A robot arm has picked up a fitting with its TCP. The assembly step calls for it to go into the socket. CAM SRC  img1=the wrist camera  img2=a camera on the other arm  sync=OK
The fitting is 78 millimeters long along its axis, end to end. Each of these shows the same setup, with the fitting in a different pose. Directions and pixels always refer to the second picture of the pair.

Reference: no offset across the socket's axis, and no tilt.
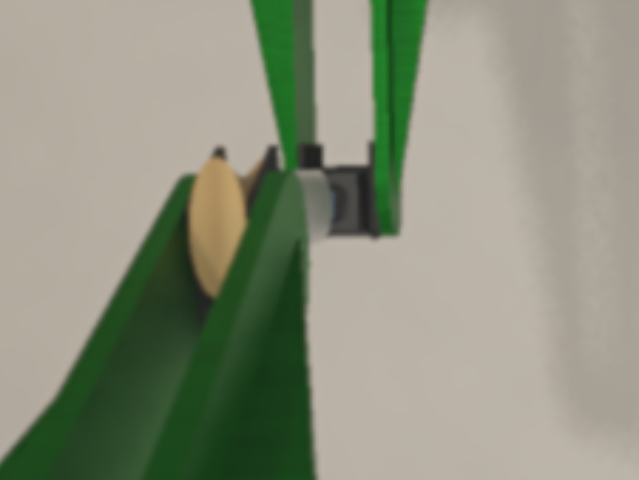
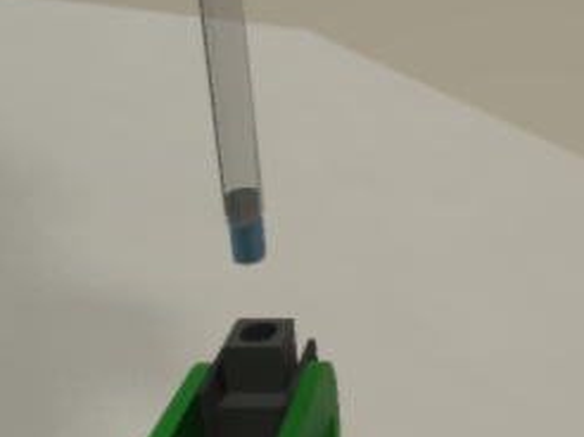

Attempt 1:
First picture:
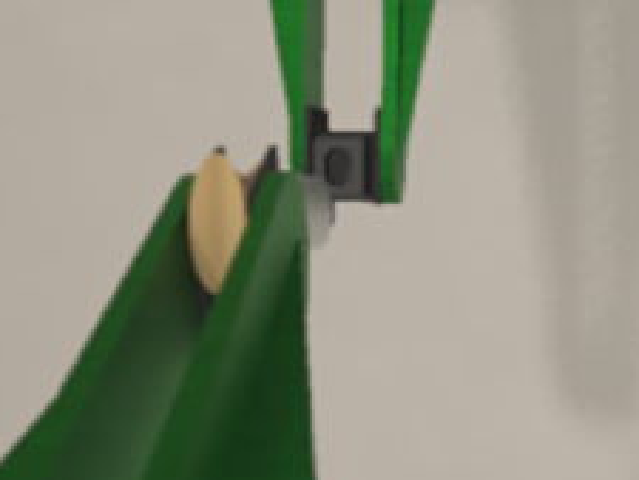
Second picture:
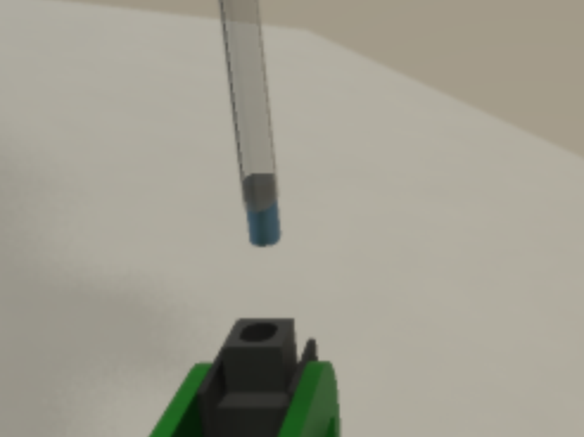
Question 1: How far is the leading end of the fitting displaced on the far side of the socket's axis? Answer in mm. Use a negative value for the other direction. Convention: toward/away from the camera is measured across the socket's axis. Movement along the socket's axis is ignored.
7.5
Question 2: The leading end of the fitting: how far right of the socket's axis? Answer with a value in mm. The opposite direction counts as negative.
2.5
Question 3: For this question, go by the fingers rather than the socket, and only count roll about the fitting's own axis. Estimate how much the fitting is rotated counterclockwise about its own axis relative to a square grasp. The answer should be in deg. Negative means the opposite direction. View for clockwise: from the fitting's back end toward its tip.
0.0
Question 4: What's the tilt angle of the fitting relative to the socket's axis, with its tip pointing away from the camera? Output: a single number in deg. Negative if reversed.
1.2
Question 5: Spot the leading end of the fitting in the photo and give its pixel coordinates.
[265, 239]
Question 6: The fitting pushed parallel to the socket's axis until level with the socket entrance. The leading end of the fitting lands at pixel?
[273, 311]

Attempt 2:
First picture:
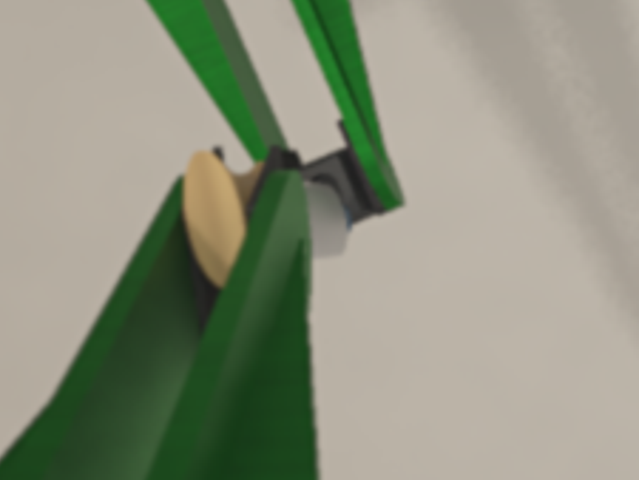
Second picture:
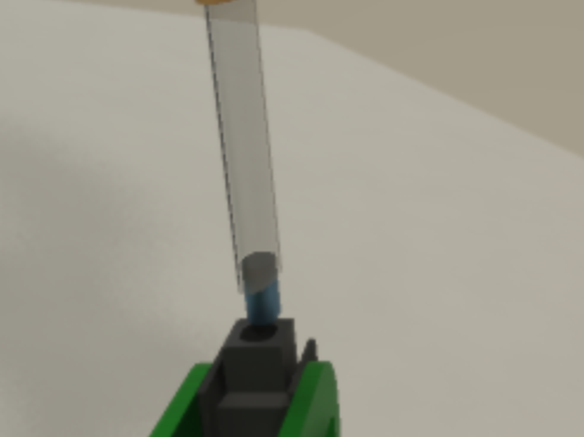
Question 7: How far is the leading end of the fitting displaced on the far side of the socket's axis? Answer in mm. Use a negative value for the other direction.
5.1
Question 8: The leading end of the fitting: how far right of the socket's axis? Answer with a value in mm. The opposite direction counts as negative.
1.1
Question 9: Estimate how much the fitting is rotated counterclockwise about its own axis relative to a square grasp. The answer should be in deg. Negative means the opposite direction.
10.9
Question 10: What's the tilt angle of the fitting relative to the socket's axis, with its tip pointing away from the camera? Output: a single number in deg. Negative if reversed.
3.6
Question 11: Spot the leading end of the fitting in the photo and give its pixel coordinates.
[264, 316]
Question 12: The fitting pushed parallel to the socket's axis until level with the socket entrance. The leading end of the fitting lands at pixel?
[264, 318]

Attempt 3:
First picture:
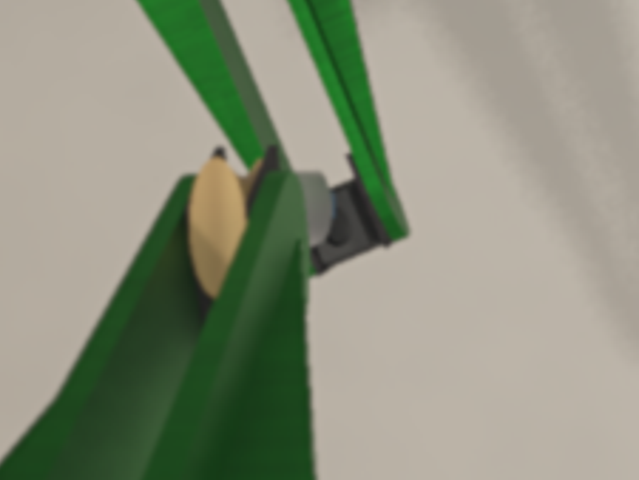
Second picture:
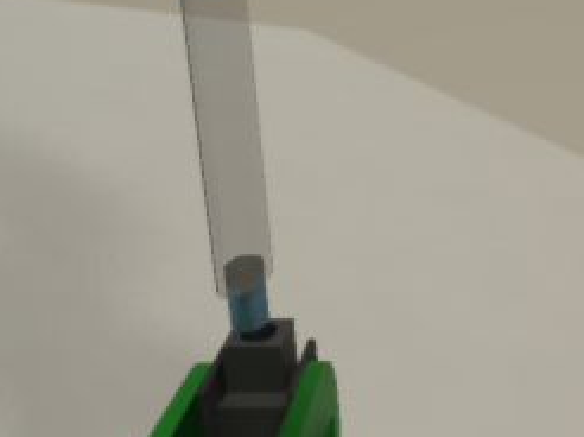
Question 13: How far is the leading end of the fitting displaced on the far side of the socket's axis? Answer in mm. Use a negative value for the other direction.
-4.1
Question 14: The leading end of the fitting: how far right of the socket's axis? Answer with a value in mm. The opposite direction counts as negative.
-1.0
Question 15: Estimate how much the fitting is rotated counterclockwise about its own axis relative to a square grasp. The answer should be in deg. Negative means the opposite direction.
0.0
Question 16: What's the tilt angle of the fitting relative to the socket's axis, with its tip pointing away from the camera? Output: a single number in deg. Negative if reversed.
1.7
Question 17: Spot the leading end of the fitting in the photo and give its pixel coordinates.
[250, 323]
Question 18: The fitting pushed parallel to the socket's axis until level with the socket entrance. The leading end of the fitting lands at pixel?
[252, 344]

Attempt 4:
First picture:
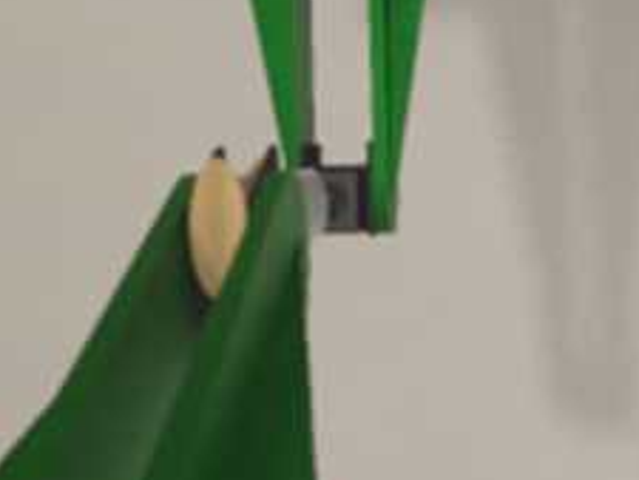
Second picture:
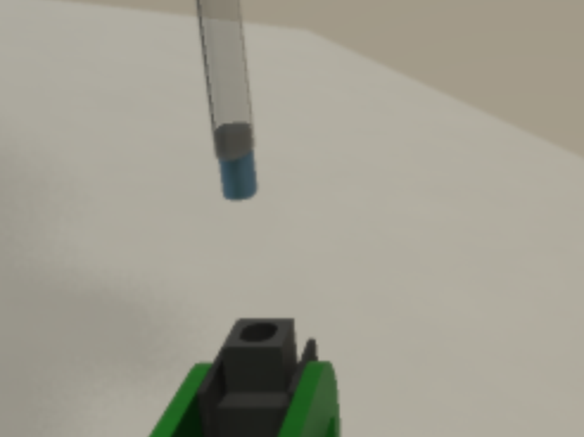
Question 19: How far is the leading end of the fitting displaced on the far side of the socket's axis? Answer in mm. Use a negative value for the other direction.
0.0
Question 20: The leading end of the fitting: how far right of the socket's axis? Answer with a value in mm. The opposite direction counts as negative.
-0.3
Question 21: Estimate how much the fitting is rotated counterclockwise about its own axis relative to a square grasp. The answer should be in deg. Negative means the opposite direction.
0.0
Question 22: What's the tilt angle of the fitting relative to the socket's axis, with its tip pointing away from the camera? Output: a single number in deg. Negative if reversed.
0.0
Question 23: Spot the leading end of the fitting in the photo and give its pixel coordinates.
[240, 194]
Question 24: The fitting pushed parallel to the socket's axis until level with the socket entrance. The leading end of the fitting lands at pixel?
[256, 332]
